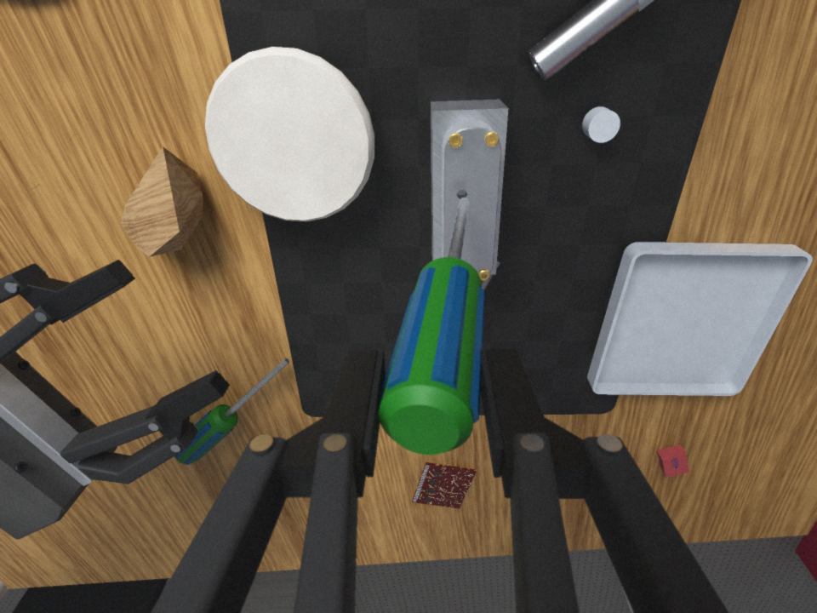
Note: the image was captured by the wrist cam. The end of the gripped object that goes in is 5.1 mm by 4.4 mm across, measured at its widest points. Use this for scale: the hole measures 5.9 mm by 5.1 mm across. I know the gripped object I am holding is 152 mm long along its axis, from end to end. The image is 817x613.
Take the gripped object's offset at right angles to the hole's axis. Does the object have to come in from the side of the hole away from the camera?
No
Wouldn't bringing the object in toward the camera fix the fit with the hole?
No
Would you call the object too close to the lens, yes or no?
Yes
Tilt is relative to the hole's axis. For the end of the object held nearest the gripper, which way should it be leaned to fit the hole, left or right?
right
